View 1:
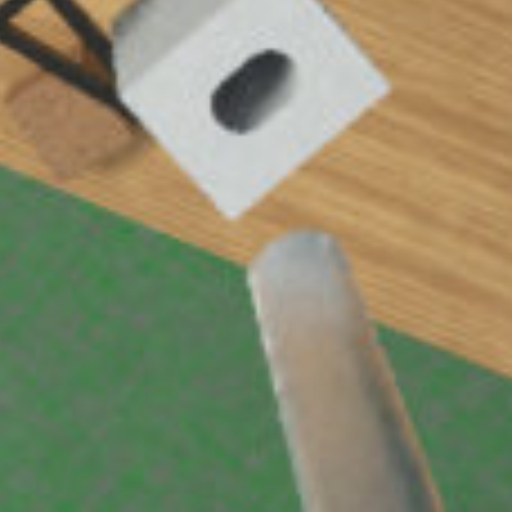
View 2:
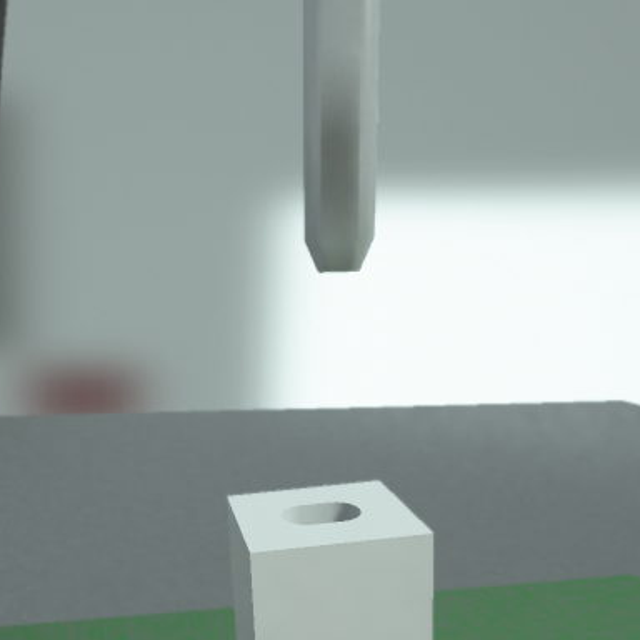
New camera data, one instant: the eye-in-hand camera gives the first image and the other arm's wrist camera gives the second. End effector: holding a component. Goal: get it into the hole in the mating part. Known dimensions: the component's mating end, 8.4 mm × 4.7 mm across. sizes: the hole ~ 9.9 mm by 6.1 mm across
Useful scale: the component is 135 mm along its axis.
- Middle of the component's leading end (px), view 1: [291, 250]
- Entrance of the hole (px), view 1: [255, 92]
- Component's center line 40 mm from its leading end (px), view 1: [357, 464]
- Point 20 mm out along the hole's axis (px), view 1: [277, 139]
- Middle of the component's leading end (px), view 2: [338, 272]
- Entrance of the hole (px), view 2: [321, 513]
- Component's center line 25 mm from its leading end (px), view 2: [340, 52]
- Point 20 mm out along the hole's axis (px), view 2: [316, 355]
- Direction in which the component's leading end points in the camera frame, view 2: [0.04, 0.98, 0.21]
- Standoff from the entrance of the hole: 28.9 mm
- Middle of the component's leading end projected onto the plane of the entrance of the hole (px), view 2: [343, 491]
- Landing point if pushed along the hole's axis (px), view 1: [258, 166]

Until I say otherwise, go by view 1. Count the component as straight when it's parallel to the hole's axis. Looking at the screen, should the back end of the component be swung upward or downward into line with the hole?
upward

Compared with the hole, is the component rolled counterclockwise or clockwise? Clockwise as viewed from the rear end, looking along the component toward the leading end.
Clockwise

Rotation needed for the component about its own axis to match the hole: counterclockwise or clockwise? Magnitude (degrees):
Counterclockwise, 15.6°

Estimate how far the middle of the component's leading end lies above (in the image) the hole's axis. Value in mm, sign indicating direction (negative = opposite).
-7.7

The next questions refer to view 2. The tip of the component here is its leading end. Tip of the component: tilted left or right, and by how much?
Left by 1.8°

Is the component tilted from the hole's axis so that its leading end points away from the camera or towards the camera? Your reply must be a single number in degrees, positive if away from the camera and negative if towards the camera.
-2.9

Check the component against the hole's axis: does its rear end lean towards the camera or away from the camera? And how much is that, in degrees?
Away, 2.9°
